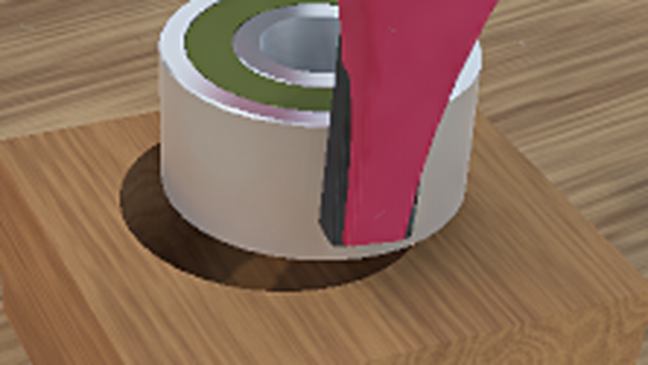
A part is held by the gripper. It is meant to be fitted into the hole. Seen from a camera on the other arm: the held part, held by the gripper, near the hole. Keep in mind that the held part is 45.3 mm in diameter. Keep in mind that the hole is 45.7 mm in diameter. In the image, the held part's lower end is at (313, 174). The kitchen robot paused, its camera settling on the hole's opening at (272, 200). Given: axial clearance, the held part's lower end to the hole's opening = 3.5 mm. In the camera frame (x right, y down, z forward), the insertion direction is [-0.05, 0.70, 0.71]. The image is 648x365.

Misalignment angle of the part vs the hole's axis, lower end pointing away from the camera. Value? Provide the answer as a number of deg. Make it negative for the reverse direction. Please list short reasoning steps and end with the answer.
If it were straight, the part would be seen about 58° from end-on
It's seen about 59° from end-on
Its top leans 59 - 58 = 1° farther from the camera, so its lower end points closer to the camera
So: -1

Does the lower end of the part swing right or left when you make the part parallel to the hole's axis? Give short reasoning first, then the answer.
Lower end at (313, 174)
20 mm back along its center line: (320, 49)
If it were straight, that would be at (324, 51)
The difference has a component of 3.9 px left
At about 7.13 px/mm, that's 3.9 / 7.13 = 0.5 mm
Its top leans asin(0.5 / 20) = 1° that way, so its lower end points right
So: Left

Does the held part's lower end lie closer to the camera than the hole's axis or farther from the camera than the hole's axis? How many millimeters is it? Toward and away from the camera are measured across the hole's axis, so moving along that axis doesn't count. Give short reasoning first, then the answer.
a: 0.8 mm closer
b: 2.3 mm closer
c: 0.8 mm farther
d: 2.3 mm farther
Lower end at (313, 174), hole at (272, 200)
Gap along the axis ≈ 3.5 mm
Pushed straight in, it lands at (311, 194)
Its miss has a component of 8.4 px farther from the camera
Scale that way ≈ 3.73 px/mm
Offset = 8.4 / 3.73 = 2.3 mm
So: d
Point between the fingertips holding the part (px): (308, 130)
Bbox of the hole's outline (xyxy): [119, 119, 424, 291]
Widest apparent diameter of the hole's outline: 305 px
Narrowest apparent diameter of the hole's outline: 171 px
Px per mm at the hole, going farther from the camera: 3.8
